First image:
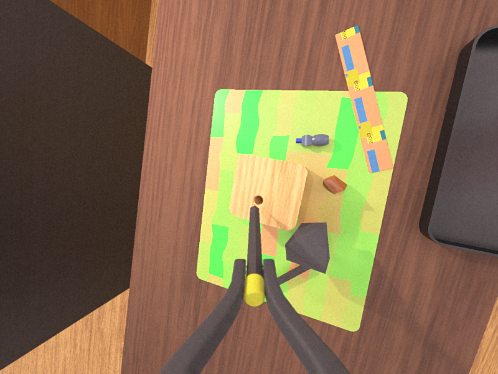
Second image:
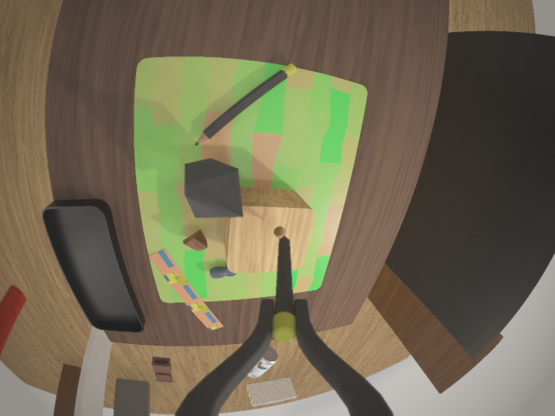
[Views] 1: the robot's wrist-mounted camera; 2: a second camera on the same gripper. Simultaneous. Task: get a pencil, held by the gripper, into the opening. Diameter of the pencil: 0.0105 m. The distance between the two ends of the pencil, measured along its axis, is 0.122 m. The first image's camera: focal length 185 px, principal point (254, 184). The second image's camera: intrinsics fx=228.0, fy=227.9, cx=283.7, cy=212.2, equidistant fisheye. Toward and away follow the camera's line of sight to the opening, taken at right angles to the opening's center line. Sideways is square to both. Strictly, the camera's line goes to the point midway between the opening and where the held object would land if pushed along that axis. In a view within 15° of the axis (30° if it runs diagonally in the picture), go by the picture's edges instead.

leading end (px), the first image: (254, 204)
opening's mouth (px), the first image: (258, 200)
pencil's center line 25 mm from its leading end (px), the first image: (254, 214)
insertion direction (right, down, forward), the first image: [0.29, -0.06, 0.95]
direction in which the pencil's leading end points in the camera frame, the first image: [0.00, -0.27, 0.96]
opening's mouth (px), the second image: (279, 231)
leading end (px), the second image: (284, 235)
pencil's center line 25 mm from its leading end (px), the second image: (284, 247)
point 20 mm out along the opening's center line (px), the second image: (285, 243)
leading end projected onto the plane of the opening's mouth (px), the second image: (280, 228)
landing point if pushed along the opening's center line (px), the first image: (257, 203)
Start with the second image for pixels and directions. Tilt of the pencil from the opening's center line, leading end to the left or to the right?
right
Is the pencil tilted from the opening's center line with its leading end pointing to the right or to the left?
right
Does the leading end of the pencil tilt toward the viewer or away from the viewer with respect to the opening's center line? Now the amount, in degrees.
18° away
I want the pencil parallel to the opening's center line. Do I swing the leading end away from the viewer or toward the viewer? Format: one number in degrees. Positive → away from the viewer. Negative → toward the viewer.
-18
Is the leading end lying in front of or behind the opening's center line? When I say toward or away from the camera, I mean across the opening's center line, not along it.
in front
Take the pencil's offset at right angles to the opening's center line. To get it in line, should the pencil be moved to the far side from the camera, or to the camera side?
To the far side from the camera, 2.5 mm.
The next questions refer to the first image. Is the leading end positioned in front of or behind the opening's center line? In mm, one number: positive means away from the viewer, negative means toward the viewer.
2.6
